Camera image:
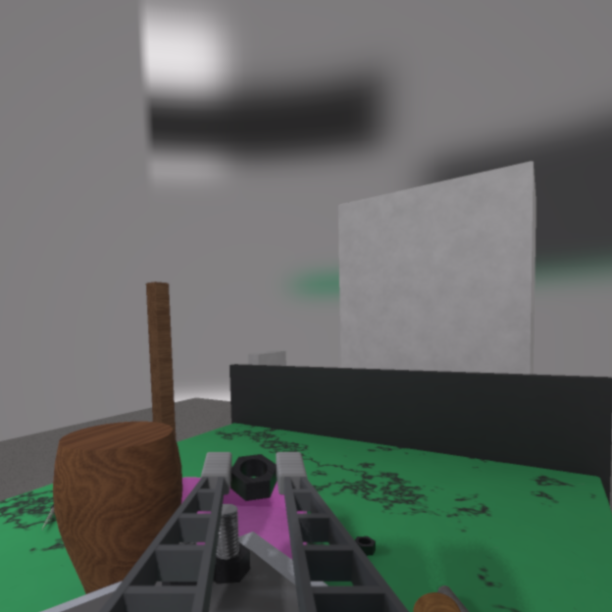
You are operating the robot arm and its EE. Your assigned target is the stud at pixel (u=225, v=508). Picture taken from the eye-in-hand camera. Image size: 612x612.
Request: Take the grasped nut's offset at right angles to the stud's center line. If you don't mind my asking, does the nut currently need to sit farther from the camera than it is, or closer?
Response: farther
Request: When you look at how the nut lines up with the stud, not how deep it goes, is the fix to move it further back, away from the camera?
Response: Yes
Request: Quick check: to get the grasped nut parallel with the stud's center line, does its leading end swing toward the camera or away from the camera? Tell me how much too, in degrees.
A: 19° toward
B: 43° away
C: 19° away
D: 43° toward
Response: A
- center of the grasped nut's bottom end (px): (253, 485)
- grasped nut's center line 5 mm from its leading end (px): (253, 475)
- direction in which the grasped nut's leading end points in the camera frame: [0.01, 0.92, 0.39]
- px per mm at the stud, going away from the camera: 1.1
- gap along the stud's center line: 12.3 mm
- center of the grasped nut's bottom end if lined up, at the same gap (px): (224, 479)
